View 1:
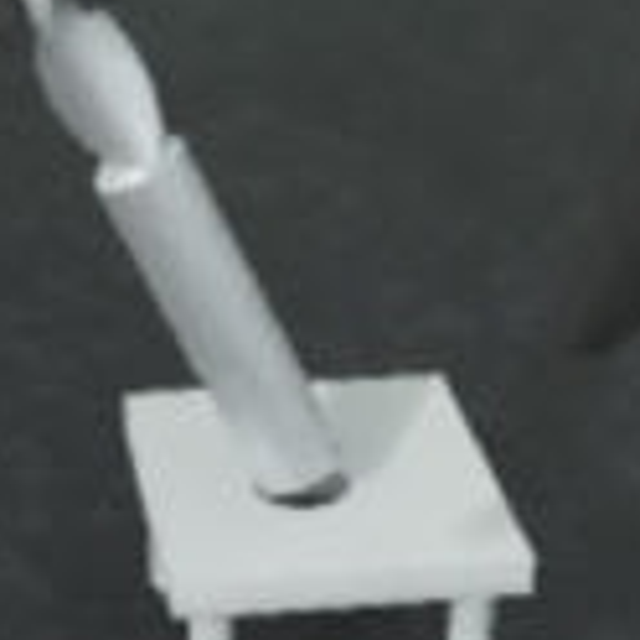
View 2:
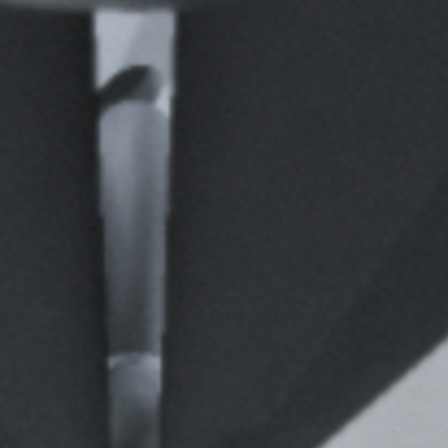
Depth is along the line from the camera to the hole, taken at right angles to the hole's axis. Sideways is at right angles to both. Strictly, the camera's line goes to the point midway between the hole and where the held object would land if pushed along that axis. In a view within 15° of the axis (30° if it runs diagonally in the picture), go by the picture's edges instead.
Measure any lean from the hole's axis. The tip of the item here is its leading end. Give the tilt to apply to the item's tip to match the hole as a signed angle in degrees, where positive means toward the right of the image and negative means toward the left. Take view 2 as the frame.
-24°

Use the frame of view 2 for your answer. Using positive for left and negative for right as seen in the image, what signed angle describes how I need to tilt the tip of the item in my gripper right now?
24°

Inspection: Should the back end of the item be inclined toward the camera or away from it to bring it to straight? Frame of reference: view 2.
The back end should be inclined 11° away from the camera.

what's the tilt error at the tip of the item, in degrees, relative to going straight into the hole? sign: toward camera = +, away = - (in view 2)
-11°

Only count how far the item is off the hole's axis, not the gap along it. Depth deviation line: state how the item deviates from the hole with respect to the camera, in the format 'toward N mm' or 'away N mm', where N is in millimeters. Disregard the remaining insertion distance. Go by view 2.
away 2.0 mm
